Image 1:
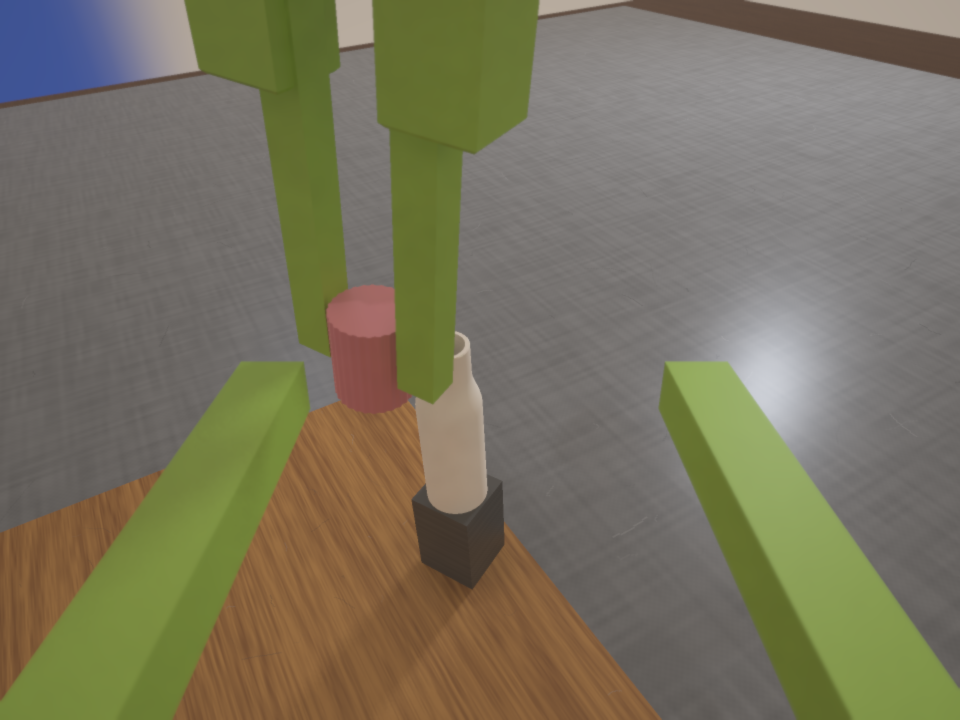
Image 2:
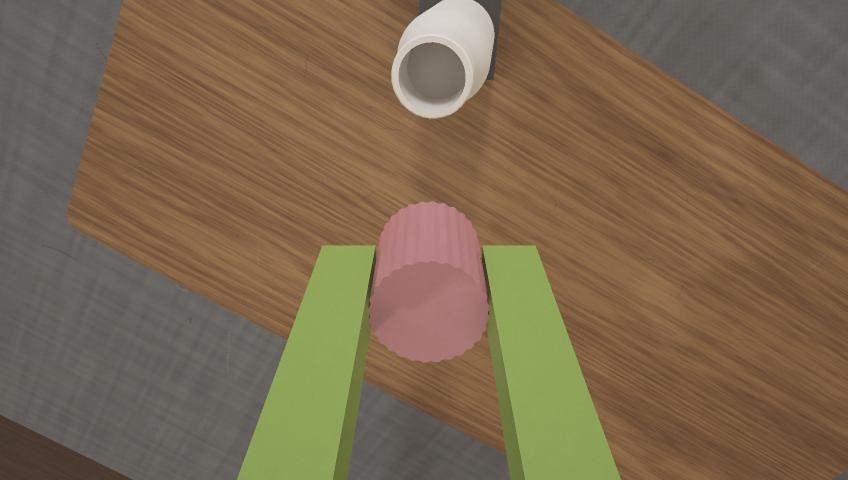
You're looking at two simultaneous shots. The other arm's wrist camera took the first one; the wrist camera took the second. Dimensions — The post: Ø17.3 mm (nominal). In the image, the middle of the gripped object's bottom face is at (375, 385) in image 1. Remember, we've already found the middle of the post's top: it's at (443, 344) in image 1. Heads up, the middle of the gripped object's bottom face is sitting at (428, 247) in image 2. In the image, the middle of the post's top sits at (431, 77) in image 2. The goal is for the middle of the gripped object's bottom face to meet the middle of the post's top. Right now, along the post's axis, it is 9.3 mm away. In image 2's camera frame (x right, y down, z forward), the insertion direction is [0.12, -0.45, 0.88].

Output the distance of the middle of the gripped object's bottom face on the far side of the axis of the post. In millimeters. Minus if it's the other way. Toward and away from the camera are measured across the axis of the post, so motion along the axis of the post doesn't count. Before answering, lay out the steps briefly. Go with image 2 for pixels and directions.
Image 2: leading end at (428, 247), post at (431, 77)
Image 1: leading end at (375, 385), post at (443, 344)
Let g be the gap along the axis, d the offset away from image 2's camera, and s the offset to the right in image 2
s ≈ 12.0 mm
In image 2 it looks 30.5 mm out along the axis: 0.22 g + 0.95 d - 0.22 s = 30.5
In image 1 it looks -9.4 mm out along the axis: 0.81 g - 0.34 d - 0.48 s = -9.4
Solving: g = 9.2 mm, d = 32.7 mm
=> 32.7
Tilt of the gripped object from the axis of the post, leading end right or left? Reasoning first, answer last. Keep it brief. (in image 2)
Leading end at (428, 247)
20 mm back along its center line: (428, 295)
If it were straight, that would be at (416, 294)
The difference has a component of 12.4 px right
At about 5.25 px/mm, that's 12.4 / 5.25 = 2.4 mm
Its tail end leans asin(2.4 / 20) = 7° that way, so its leading end points left
=> left
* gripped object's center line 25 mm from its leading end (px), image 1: (371, 313)
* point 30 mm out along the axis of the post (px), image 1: (435, 262)
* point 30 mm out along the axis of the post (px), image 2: (409, 113)
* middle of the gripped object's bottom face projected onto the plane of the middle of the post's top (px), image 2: (433, 229)
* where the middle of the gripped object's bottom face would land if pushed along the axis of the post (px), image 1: (380, 410)
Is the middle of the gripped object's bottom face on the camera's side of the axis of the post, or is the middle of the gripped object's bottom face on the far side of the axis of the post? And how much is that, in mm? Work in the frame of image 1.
camera's side, 27.5 mm
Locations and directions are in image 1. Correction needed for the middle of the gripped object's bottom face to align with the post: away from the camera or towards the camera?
away
